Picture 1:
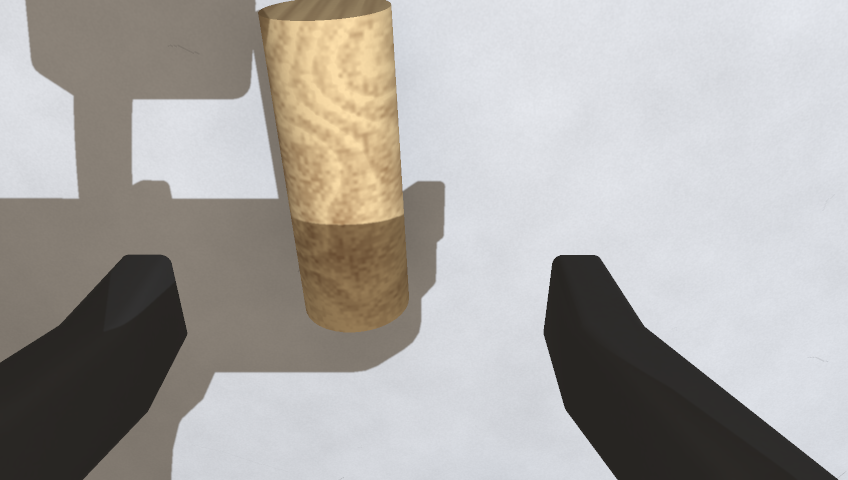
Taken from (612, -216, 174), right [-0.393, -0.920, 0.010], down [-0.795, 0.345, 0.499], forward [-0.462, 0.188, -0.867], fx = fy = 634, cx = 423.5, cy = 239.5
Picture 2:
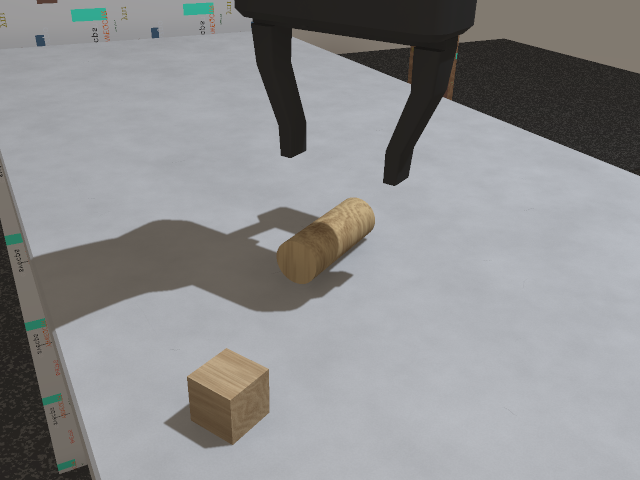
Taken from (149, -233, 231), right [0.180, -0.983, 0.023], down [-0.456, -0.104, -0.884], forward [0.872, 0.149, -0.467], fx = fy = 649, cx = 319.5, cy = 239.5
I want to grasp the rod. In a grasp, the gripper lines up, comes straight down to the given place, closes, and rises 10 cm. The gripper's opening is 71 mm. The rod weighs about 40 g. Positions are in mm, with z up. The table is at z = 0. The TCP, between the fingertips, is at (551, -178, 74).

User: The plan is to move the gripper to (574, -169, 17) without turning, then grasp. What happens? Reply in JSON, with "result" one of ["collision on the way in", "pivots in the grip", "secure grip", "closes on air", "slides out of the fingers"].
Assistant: {"result": "secure grip"}

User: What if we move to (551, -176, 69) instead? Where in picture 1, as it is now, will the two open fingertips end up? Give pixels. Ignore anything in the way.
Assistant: (177, 289) and (533, 289)

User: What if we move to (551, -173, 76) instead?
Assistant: (152, 315) and (524, 315)
